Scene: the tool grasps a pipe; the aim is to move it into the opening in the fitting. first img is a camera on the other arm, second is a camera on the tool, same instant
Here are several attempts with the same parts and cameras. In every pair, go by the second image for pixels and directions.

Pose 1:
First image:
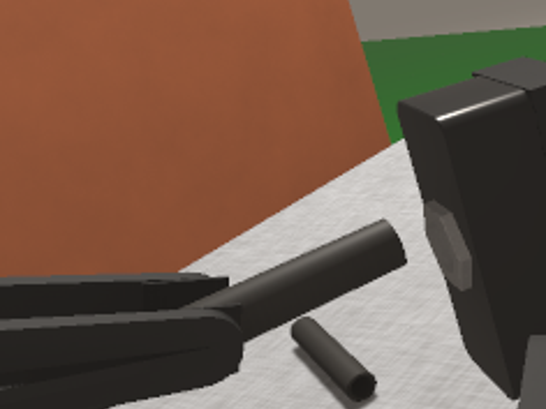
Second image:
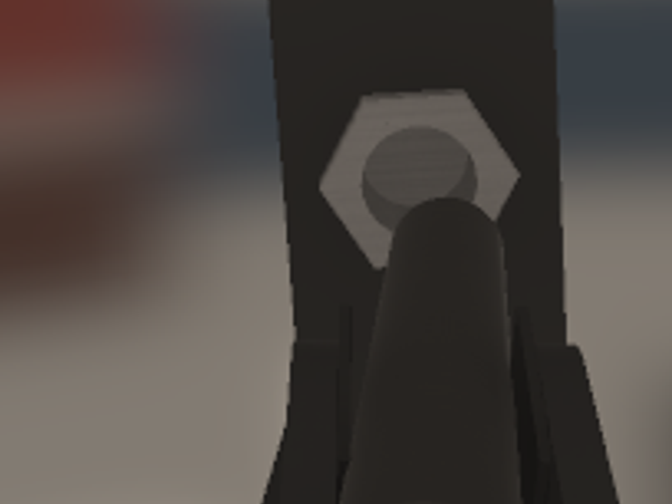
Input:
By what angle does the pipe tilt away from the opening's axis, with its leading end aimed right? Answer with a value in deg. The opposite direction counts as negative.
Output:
5

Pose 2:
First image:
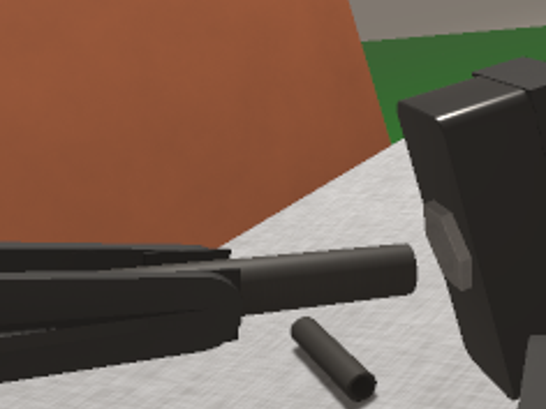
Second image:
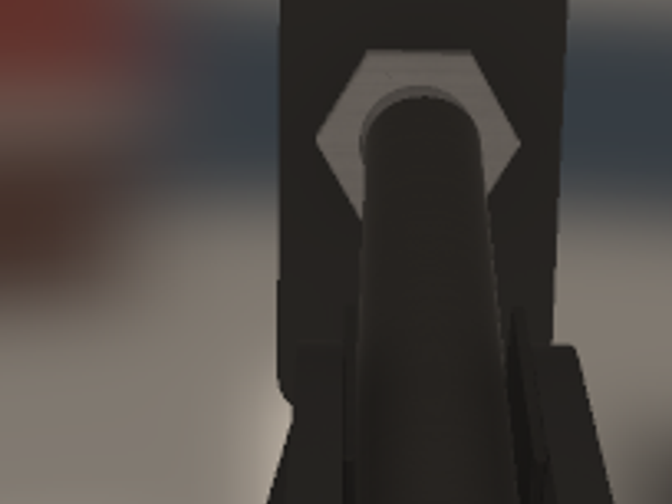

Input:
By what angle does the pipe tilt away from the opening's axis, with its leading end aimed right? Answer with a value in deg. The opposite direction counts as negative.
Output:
2
